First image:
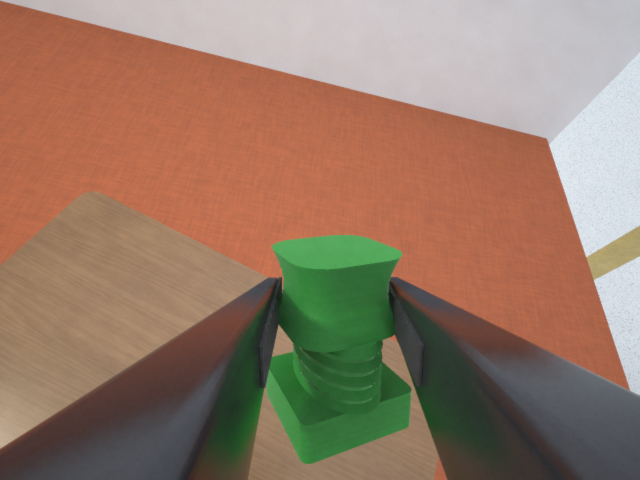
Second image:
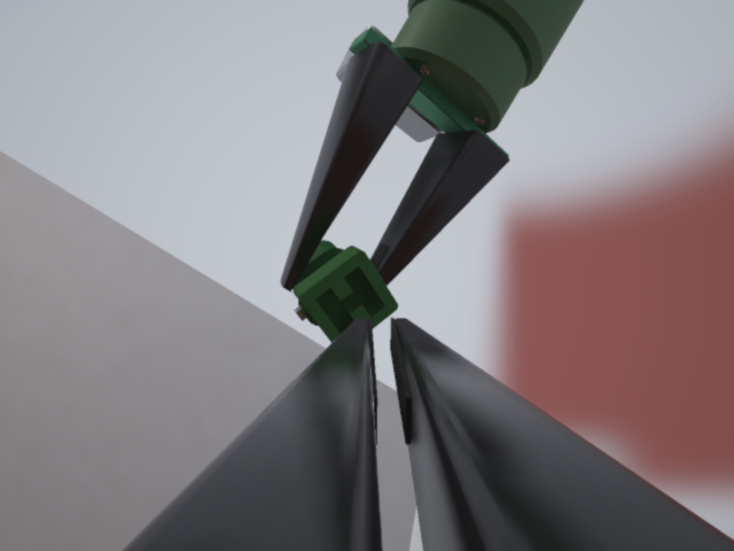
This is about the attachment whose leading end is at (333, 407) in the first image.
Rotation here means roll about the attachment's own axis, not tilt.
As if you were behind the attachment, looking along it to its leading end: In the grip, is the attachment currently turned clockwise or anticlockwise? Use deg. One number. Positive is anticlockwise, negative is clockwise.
24.0
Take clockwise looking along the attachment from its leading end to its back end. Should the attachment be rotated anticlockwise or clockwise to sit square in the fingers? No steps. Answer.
Anticlockwise
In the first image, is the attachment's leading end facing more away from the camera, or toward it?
Away
